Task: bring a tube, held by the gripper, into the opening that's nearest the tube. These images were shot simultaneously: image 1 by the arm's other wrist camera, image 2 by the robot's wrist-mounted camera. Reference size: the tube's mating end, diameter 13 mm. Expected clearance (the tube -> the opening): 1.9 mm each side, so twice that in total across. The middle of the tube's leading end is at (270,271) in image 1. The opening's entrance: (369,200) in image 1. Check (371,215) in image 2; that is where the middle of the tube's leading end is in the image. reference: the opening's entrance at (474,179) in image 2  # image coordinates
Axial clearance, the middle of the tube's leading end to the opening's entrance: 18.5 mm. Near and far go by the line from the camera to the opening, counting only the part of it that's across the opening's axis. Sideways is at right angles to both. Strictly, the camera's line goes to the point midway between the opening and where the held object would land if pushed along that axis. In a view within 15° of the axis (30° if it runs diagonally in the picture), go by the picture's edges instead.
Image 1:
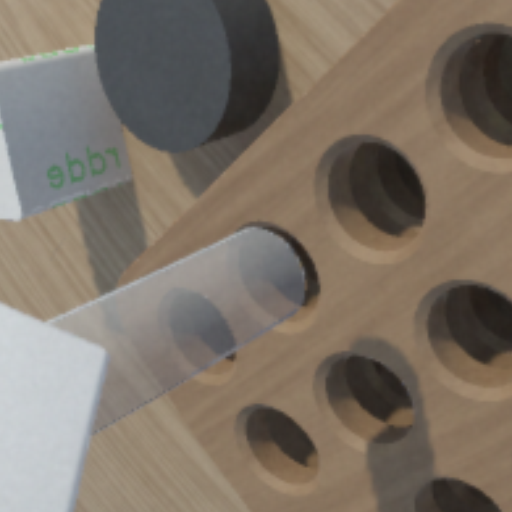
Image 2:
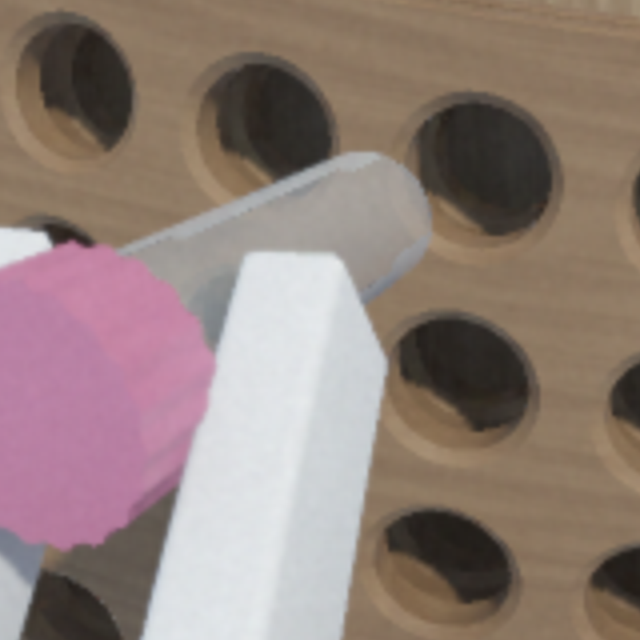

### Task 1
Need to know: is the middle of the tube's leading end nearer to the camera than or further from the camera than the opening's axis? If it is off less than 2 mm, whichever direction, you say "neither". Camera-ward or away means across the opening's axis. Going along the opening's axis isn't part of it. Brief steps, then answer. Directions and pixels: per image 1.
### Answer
Image 1: tip at (270,271), opening at (369,200)
Image 2: tip at (371,215), opening at (474,179)
Let g be the gap along the axis, d the offset away from image 1's camera, and s the offset downward in image 1
s ≈ 1.7 mm
In image 1 it looks 16.1 mm out along the axis: 0.6 g + 0.8 d - 0.01 s = 16.1
In image 2 it looks -4.4 mm across the axis (right is positive): -0.86 d + 0.51 s = -4.4
Solving: g = 18.7 mm, d = 6.1 mm
Final answer: Further
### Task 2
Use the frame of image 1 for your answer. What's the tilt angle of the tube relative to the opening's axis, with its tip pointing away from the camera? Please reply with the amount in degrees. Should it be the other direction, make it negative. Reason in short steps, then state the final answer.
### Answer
Tip at (270,271)
20 mm back along its center line: (159,331)
If it were straight, that would be at (165,330)
The difference has a component of 5.5 px further from the camera
At about 5.01 px/mm, that's 5.5 / 5.01 = 1.1 mm
Its back end leans asin(1.1 / 20) = 3° that way, so its tip points nearer to the camera
Final answer: -3
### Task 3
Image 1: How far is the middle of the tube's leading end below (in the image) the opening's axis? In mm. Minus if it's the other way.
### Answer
1.7
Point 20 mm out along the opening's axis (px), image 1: (287,246)
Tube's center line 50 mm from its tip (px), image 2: (109,367)
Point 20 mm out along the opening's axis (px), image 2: (431,220)
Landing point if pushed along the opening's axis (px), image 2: (417,177)
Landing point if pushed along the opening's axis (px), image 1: (347,227)
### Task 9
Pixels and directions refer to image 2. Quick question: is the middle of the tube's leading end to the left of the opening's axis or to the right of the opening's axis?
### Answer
Left
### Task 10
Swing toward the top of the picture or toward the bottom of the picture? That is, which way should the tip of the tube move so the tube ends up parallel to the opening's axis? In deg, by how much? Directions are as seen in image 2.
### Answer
Up, 1°
